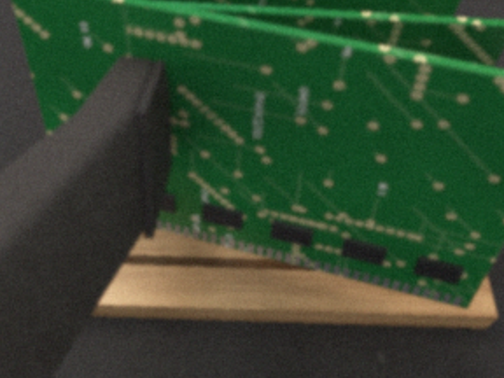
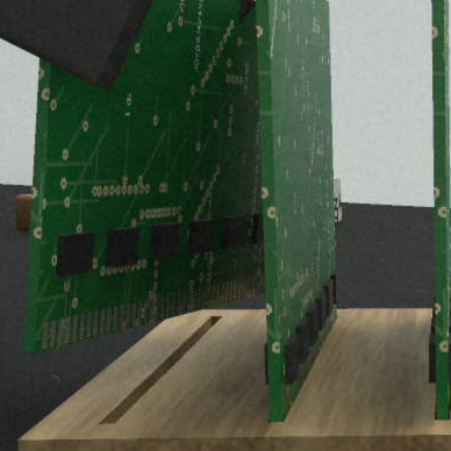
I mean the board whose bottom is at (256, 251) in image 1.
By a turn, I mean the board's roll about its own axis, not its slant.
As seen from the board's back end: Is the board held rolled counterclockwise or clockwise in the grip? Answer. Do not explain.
clockwise
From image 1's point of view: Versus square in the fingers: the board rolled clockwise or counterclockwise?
clockwise
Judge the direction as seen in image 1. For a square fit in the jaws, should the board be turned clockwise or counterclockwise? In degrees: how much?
13° counterclockwise
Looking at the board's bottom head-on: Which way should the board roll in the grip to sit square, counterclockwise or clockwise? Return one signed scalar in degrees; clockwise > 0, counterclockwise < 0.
13
